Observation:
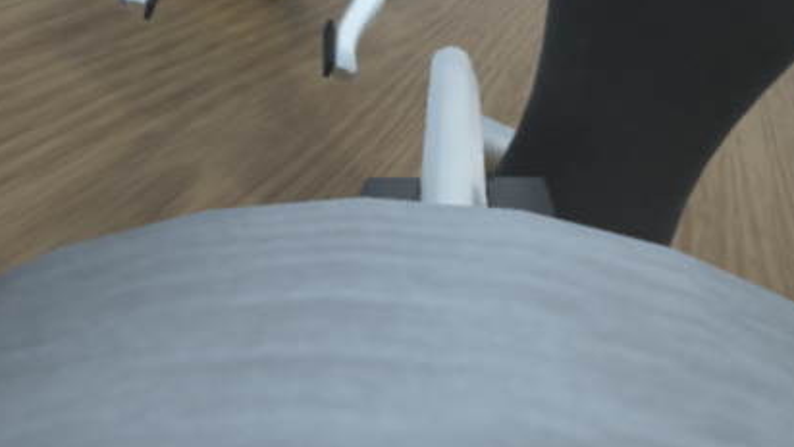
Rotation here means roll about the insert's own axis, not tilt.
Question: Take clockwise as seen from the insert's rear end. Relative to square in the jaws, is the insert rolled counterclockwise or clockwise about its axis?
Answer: counterclockwise
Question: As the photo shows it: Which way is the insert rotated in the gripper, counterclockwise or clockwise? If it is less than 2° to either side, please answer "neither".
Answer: counterclockwise
